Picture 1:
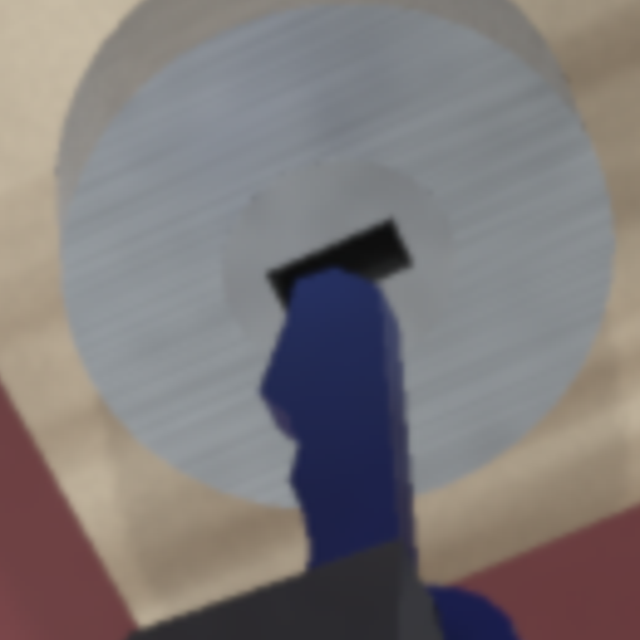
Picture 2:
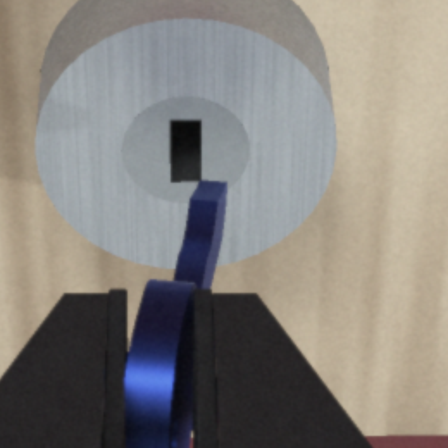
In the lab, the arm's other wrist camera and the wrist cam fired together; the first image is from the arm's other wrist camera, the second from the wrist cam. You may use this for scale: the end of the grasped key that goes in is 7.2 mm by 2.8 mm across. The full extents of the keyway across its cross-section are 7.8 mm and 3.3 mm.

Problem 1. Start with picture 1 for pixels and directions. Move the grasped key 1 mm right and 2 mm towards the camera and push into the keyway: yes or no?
No. That move goes the wrong way. Swing the grasped key's tail end 6° right and 10° towards the camera, pivoting on its leading end. Shift the grasped key 1 mm right and 2 mm away from the camera. Then guide it straight in.

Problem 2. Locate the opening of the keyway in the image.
[339, 268]

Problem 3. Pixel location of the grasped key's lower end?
[324, 293]

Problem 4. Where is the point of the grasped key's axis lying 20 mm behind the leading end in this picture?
[337, 532]

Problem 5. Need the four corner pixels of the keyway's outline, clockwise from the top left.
[264, 272], [392, 216], [414, 265], [288, 320]

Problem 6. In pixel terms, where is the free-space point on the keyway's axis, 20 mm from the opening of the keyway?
[378, 435]

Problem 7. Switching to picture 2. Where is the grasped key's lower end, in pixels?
[213, 190]

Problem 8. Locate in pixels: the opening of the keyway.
[185, 151]

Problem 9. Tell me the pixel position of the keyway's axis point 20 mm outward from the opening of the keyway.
[188, 271]

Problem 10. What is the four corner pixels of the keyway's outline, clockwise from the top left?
[169, 119], [201, 119], [201, 181], [170, 182]

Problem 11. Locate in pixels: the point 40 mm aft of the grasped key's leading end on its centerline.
[155, 422]

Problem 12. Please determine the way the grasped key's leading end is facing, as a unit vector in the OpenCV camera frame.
[0.14, -0.58, 0.80]

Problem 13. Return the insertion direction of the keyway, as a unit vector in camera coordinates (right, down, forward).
[0.00, -0.68, 0.73]

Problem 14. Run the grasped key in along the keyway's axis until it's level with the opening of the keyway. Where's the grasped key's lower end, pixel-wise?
[211, 146]

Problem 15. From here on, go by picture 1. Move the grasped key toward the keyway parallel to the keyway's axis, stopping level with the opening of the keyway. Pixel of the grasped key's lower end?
[311, 233]

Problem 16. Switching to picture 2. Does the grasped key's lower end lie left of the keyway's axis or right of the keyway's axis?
right

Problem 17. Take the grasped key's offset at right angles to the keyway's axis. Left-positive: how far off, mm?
-3 mm
